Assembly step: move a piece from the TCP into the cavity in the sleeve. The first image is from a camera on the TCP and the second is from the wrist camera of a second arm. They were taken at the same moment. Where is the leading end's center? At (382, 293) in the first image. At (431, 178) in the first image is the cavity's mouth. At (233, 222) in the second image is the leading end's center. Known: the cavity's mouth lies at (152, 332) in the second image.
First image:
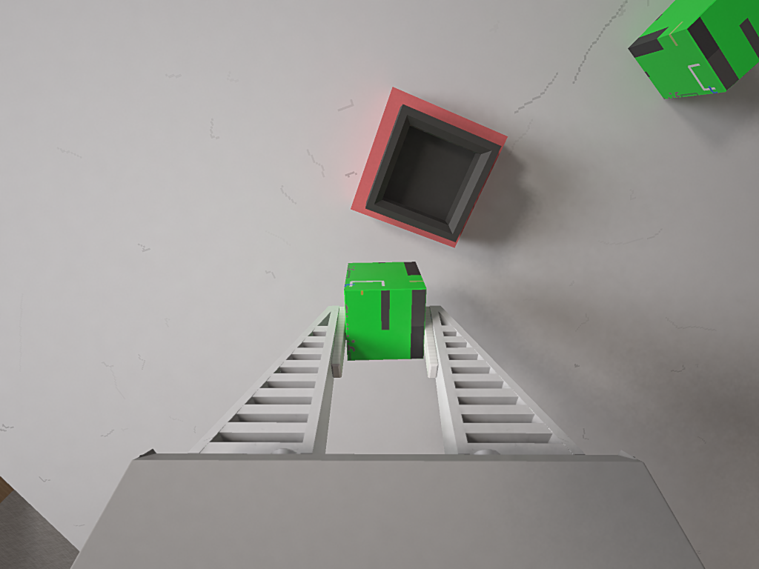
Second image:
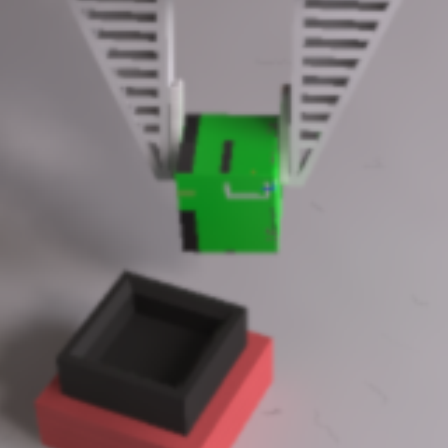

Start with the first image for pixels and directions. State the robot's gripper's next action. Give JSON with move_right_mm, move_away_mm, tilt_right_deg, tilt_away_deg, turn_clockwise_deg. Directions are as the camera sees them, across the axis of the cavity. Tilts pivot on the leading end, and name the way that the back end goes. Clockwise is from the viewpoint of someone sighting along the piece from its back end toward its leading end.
{"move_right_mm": 25.6, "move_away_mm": -33.0, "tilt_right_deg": -2, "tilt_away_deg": 1, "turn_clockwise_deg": 21}
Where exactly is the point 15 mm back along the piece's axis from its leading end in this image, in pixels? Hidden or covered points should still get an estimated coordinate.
(384, 311)
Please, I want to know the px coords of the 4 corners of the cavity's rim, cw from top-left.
(410, 124), (482, 154), (449, 226), (382, 200)
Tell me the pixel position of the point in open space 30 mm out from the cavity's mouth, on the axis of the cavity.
(449, 193)
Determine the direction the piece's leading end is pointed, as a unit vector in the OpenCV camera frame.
[-0.03, -0.36, 0.93]
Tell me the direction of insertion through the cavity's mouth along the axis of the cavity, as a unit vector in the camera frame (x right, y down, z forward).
[-0.01, -0.39, 0.92]
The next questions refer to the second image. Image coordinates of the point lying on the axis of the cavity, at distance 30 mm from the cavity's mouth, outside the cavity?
(144, 231)
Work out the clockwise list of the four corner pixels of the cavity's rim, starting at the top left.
(131, 285), (222, 313), (175, 381), (81, 351)
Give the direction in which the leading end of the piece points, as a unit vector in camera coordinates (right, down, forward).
[0.04, 0.73, 0.68]
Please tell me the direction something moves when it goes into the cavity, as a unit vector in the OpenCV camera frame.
[0.01, 0.75, 0.66]
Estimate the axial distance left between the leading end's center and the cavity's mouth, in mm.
0.7
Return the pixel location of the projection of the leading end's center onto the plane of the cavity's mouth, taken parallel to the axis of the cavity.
(233, 224)
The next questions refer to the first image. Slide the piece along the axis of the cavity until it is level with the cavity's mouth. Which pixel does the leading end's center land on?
(382, 292)
